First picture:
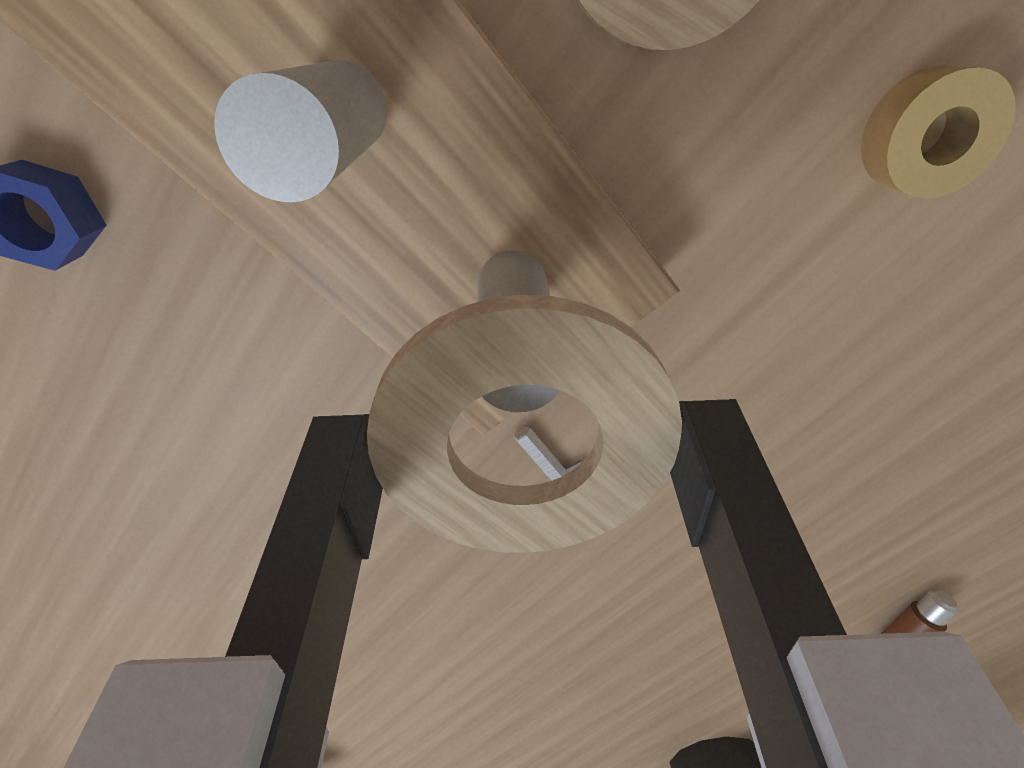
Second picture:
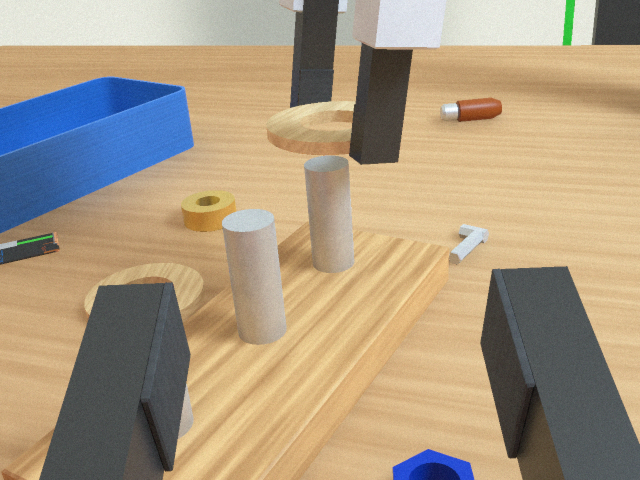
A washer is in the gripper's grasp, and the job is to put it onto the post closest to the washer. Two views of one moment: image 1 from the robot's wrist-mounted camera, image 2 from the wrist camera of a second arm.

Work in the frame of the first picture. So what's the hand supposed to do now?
Shift the washer 5 mm toward the viewer. Then guide it straight on.
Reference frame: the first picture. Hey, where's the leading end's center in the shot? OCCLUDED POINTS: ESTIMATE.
x=524, y=431
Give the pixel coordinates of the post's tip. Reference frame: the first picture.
x=519, y=374
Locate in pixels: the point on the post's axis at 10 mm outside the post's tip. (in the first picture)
x=521, y=400
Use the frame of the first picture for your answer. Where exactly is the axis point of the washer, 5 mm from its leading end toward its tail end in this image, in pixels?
x=525, y=447
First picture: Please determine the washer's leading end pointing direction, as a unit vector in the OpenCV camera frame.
[-0.04, -0.55, 0.83]
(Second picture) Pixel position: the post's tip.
x=326, y=163
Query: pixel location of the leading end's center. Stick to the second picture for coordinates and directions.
x=334, y=132
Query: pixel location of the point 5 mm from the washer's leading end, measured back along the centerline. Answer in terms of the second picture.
x=333, y=121
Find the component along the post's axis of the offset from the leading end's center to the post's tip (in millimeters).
14 mm
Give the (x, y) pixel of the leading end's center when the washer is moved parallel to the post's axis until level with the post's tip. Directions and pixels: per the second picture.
x=336, y=161
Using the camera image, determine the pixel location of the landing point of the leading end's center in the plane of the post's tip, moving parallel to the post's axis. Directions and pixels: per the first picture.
x=520, y=393
